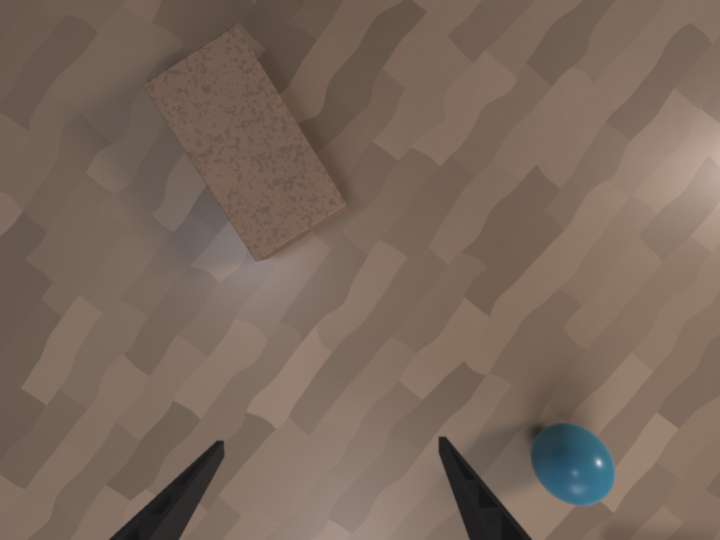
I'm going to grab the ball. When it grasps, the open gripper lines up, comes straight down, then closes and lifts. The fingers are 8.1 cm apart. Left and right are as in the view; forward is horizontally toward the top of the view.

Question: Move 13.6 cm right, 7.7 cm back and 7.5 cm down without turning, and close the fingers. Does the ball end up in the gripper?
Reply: No

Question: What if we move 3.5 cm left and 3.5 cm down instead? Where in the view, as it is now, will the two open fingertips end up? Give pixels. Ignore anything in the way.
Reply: (174, 408) and (347, 405)

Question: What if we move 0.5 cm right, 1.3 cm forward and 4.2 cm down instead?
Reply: (262, 375) and (429, 372)

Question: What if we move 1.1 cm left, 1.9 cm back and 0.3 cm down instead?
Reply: (198, 491) and (407, 486)

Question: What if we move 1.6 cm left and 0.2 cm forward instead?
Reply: (180, 444) and (395, 440)
